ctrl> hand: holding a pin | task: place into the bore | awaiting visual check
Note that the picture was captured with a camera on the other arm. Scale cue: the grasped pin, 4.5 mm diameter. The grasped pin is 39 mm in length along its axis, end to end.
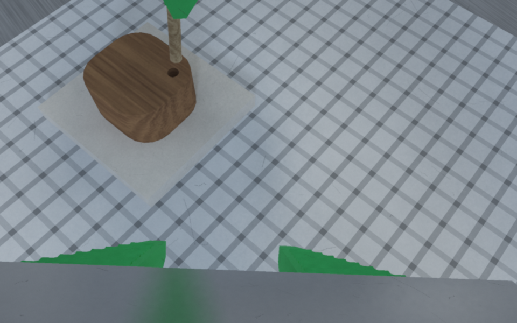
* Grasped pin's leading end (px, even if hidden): (176, 59)
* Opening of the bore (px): (173, 72)
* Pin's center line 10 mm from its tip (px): (174, 39)
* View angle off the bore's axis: 40 deg
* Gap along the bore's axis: 10.1 mm
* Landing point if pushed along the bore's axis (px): (179, 76)
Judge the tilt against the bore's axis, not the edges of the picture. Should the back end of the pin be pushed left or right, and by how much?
Left, 7°
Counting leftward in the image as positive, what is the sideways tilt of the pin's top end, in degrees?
-7°
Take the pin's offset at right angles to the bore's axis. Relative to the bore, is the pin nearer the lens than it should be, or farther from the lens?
Nearer
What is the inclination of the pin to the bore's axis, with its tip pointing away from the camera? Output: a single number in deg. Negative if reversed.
-3
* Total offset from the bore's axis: 3.4 mm
